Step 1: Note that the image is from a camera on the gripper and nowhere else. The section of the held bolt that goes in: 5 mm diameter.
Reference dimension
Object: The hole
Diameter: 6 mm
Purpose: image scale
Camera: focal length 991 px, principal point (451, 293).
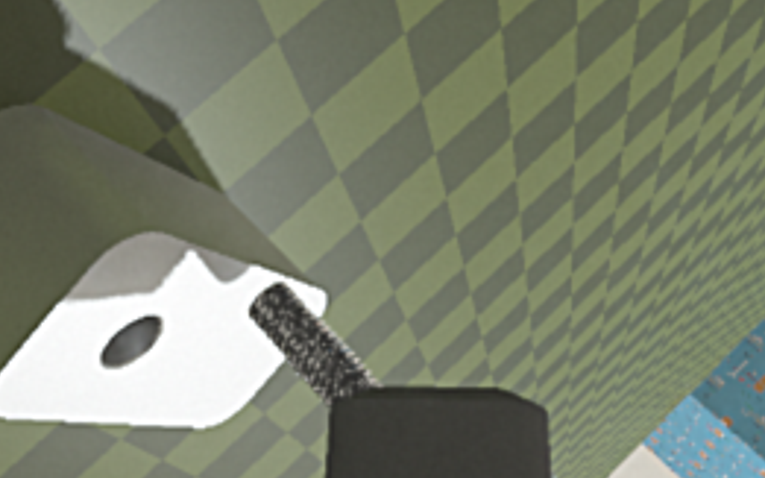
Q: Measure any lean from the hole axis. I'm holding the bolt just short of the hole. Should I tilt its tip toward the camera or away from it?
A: Away from the camera.
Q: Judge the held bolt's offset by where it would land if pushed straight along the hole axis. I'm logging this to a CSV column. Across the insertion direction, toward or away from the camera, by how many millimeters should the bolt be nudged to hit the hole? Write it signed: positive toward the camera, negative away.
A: 4.8
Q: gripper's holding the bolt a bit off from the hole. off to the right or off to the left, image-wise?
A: to the right
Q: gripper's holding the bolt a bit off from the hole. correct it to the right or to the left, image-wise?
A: to the left
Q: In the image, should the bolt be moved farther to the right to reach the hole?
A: No
